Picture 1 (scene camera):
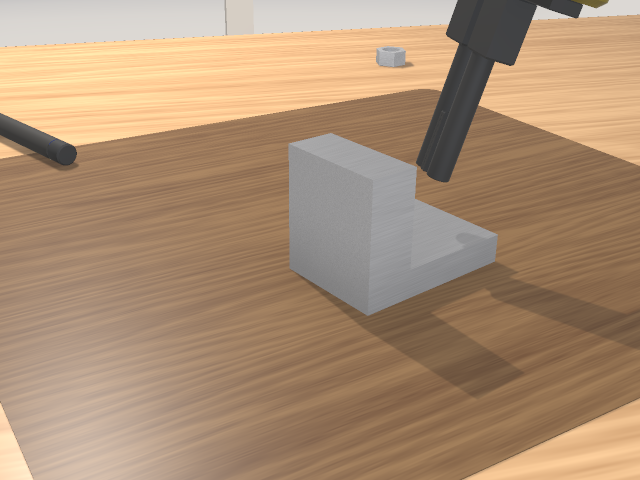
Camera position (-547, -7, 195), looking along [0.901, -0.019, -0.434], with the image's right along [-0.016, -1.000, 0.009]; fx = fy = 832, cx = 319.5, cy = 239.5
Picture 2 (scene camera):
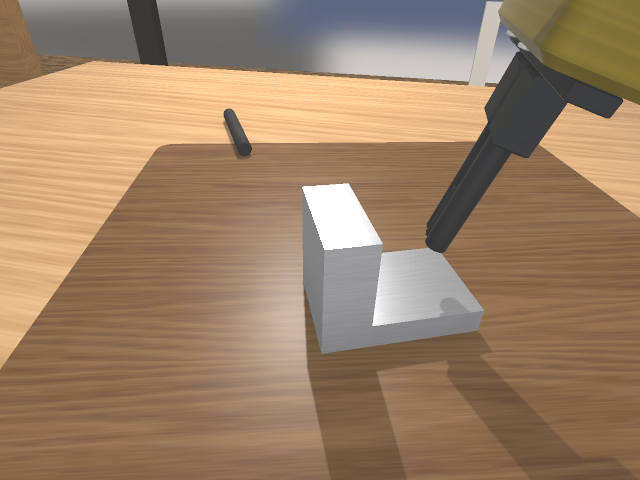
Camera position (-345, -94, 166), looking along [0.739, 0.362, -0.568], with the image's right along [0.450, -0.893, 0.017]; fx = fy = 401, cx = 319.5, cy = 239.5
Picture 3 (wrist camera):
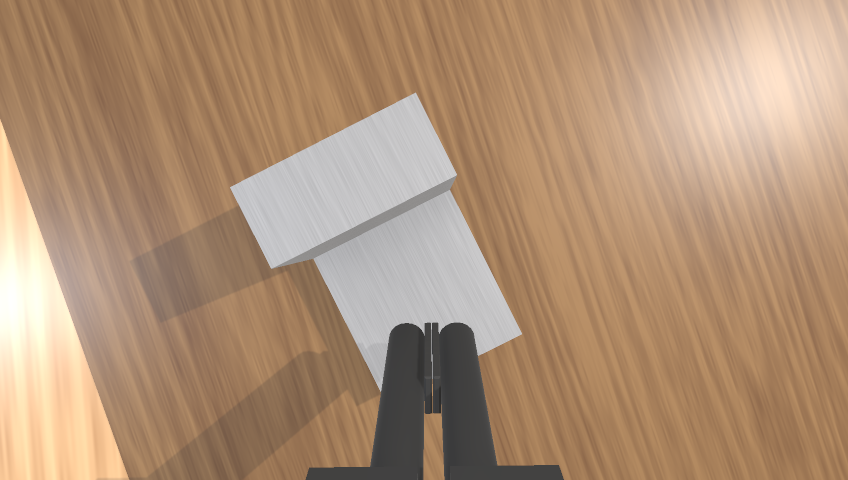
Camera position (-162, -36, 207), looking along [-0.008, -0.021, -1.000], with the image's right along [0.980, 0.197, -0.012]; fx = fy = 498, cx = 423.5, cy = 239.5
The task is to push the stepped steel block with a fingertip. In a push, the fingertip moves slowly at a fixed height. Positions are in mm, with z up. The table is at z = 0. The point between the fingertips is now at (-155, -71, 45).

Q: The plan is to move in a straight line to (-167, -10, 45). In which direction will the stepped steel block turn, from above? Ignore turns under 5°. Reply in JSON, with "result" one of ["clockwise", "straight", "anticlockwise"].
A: {"result": "anticlockwise"}
